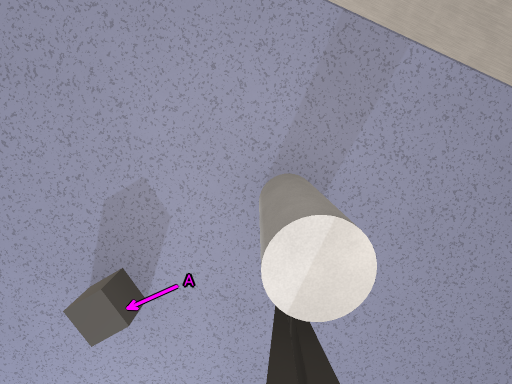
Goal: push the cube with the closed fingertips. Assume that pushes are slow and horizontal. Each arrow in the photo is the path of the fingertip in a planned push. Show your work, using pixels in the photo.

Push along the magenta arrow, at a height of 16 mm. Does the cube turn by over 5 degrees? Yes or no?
Center of mass: (107, 305)
Path: (176, 286) to (128, 308)
Looking along the push, its line passes 8 mm left of the center of mass.
Pushing on the left turns it clockwise.
Answer: Yes
